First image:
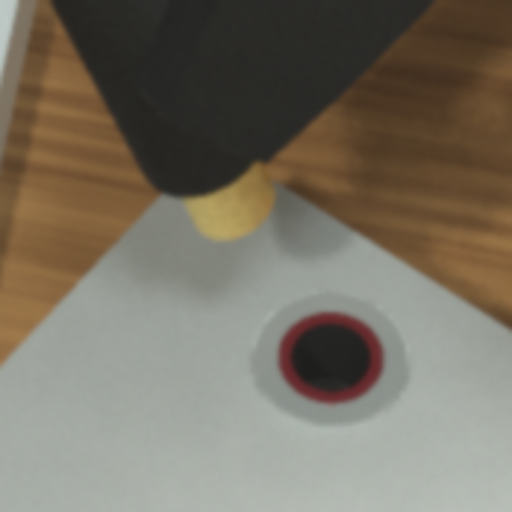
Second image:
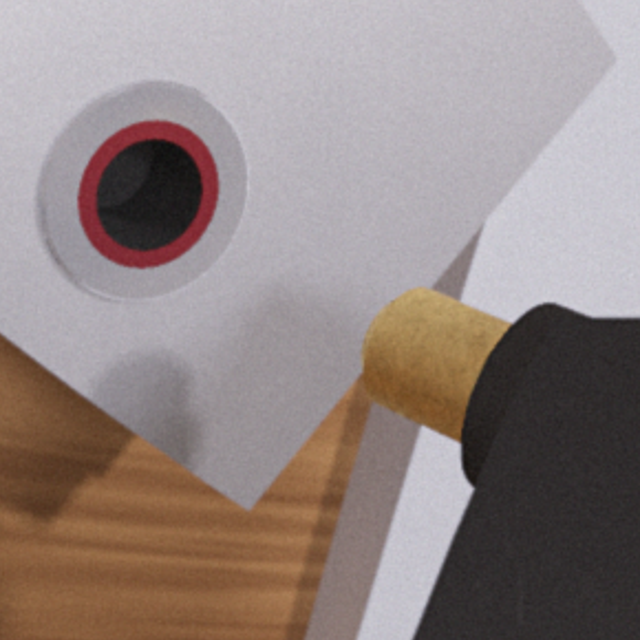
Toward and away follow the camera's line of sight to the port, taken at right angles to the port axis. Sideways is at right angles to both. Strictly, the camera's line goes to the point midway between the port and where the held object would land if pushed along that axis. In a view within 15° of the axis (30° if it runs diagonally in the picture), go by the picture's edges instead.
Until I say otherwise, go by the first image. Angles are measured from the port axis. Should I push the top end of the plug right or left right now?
Right
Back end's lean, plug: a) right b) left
b
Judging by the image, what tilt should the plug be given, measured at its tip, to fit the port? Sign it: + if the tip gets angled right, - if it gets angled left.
-19°
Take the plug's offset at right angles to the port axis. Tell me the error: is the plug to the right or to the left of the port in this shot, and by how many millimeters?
To the left, 14.2 millimeters
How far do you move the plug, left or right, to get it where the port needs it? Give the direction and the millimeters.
14.2 mm right
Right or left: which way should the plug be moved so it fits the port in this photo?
right
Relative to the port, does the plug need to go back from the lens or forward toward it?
Forward toward the lens, 4.6 mm.
